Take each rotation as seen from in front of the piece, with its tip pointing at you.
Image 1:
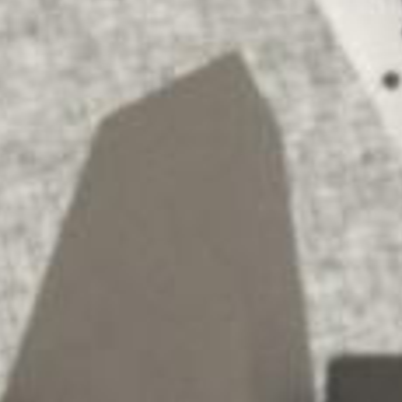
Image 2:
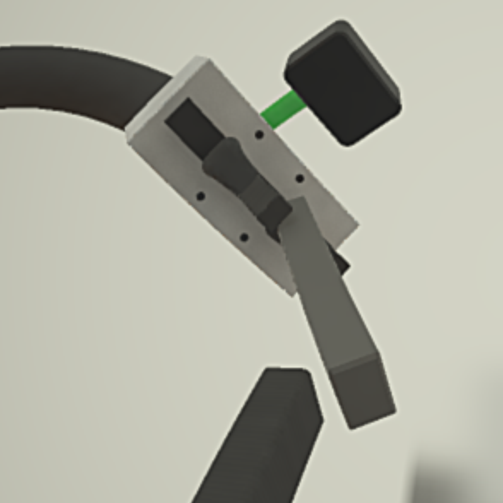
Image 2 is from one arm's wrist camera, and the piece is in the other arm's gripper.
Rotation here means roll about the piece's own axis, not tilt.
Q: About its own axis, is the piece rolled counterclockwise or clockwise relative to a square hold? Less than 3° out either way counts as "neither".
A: Clockwise
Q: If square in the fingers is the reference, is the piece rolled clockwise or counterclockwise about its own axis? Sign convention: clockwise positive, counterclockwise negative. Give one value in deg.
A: 27.1
